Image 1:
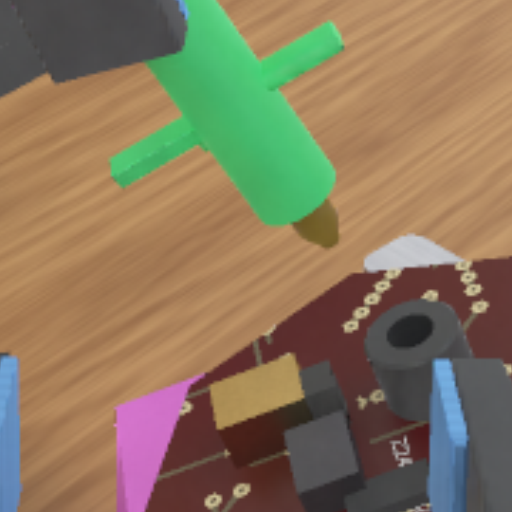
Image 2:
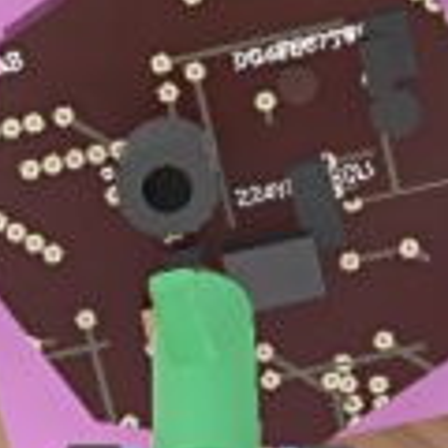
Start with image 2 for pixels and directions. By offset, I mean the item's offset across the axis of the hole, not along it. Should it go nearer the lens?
Yes
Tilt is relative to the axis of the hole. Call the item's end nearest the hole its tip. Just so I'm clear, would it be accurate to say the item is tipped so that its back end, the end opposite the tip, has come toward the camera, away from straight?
No
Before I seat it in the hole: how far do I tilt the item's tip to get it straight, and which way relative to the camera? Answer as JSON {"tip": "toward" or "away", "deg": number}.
{"tip": "away", "deg": 11}
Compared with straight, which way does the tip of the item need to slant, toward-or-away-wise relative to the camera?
Away from the camera
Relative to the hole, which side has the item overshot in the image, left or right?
Right
